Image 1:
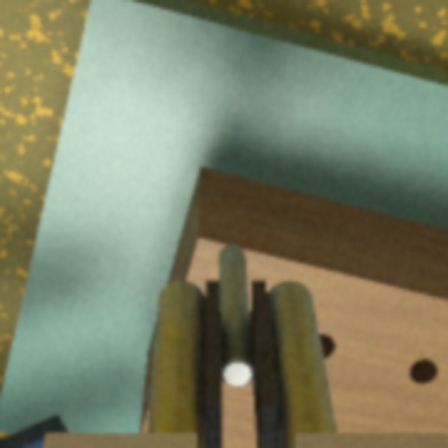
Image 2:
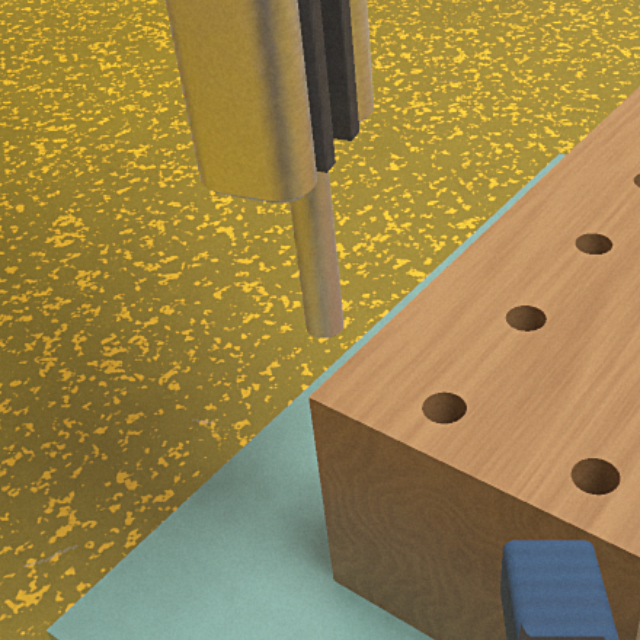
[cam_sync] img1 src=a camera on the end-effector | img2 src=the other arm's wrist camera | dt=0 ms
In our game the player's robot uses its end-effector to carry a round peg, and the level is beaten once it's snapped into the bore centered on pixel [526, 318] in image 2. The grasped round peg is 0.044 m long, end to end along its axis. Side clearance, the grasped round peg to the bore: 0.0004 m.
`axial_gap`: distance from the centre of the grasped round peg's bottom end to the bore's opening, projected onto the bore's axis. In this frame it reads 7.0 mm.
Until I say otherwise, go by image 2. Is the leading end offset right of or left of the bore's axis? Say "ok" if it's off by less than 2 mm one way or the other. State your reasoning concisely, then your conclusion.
Leading end at (325, 328), bore at (526, 318)
Gap along the axis ≈ 7.0 mm
Pushed straight in, it lands at (330, 367)
Its miss has a component of 197.3 px left
Scale that way ≈ 7.17 px/mm
Offset = 197.3 / 7.17 = 27.5 mm
Final answer: left

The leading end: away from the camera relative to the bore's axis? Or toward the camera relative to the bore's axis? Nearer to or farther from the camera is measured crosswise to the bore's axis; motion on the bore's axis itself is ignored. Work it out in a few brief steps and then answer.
Image 2: leading end at (325, 328), bore at (526, 318)
Image 1: leading end at (231, 255), bore at (321, 346)
Let g be the gap along the axis, d the offset away from image 2's camera, and s the offset to the right in image 2
s ≈ -27.5 mm
In image 2 it looks -2.7 mm out along the axis: 0.77 g + 0.63 d + 0.08 s = -2.7
In image 1 it looks -13.1 mm across the axis (right is positive): 0.99 d + 0.14 s = -13.1
Solving: g = 7.0 mm, d = -9.3 mm
Final answer: toward

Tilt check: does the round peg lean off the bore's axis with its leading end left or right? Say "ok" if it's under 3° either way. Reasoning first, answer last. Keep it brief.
Leading end at (325, 328)
10 mm back along its center line: (318, 267)
If it were straight, that would be at (318, 267)
The difference has a component of 0.2 px left
At about 7.93 px/mm, that's 0.2 / 7.93 = 0.0 mm
Its tail end leans asin(0.0 / 10) = 0° that way
Final answer: ok

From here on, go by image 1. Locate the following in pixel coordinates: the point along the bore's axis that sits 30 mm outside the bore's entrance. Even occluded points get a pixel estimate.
(336, 429)

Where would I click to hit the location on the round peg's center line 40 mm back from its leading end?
(237, 362)

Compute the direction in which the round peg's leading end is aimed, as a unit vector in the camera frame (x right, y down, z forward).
[0.00, -0.42, 0.91]

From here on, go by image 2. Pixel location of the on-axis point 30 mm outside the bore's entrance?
(535, 131)

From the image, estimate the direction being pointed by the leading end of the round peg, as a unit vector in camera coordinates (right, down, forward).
[0.05, 0.78, 0.62]

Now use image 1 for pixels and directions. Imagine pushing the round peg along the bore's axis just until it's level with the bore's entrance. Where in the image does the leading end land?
(231, 240)

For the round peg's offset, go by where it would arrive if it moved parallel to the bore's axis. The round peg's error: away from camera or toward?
Toward the camera.

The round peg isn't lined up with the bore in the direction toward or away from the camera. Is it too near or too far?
Too near
